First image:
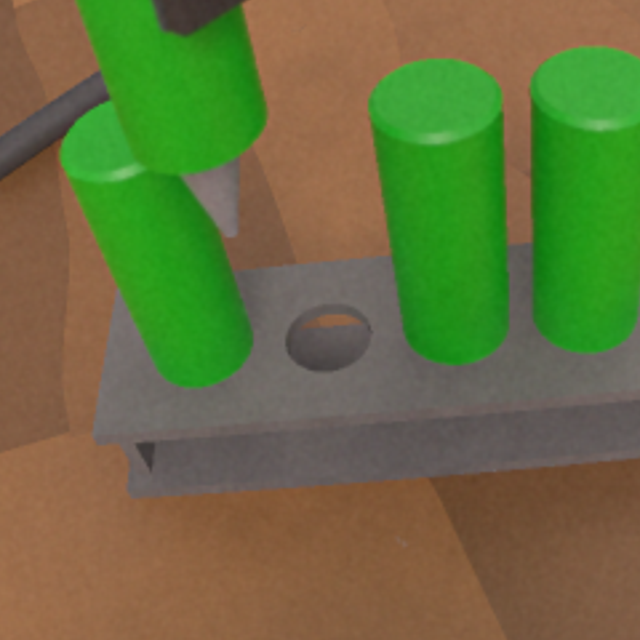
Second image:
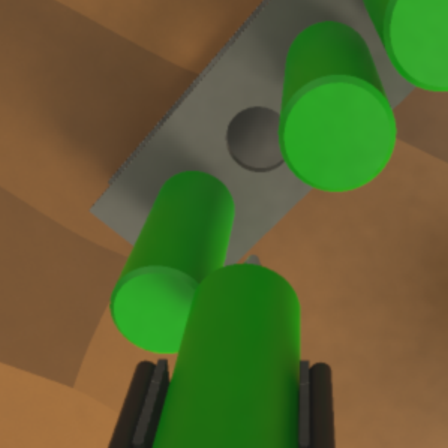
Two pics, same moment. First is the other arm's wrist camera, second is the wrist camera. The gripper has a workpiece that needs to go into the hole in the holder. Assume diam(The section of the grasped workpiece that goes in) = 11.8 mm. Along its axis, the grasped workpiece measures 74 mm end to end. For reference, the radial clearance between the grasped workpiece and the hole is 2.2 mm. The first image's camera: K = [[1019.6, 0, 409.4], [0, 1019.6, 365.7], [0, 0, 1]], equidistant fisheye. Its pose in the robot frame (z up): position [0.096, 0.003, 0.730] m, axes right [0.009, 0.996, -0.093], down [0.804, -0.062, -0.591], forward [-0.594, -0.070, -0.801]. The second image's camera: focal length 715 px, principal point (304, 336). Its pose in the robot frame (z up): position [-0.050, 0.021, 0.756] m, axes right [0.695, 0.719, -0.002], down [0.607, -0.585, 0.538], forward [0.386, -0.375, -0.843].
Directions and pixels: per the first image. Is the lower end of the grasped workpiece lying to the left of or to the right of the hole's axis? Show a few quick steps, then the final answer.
Tip at (231, 231), hole at (328, 336)
Gap along the axis ≈ 39.1 mm
Pushed straight in, it lands at (280, 381)
Its miss has a component of 58.6 px left
Scale that way ≈ 5.48 px/mm
Offset = 58.6 / 5.48 = 10.7 mm
Final answer: left
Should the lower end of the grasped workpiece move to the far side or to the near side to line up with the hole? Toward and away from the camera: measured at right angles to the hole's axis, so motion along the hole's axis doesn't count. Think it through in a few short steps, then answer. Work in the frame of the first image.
The first image: tip at (231, 231), hole at (328, 336)
The second image: tip at (253, 259), hole at (259, 140)
Let g be the gap along the axis, d the offset away from the first image's camera, and s the offset to the right in the first image
s ≈ -10.7 mm
In the first image it looks 19.1 mm out along the axis: 0.63 g + 0.77 d + 0.03 s = 19.1
In the second image it looks 3.2 mm across the axis (right is positive): -0.95 d + 0.31 s = 3.2
Solving: g = 39.2 mm, d = -6.9 mm
Final answer: far side
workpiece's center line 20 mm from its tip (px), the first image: (199, 131)
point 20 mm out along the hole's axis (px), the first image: (310, 264)
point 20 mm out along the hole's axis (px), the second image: (253, 168)
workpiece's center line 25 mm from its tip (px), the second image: (244, 323)
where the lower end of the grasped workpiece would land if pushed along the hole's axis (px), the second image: (263, 190)
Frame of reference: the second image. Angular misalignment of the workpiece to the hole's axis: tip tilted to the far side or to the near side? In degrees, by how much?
0°
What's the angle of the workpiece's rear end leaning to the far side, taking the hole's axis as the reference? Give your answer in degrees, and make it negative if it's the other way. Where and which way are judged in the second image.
0
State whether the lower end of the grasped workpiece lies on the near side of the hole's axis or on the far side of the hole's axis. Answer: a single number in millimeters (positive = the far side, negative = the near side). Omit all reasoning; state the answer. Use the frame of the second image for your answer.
12.4
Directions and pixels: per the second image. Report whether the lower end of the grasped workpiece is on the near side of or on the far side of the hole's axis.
far side
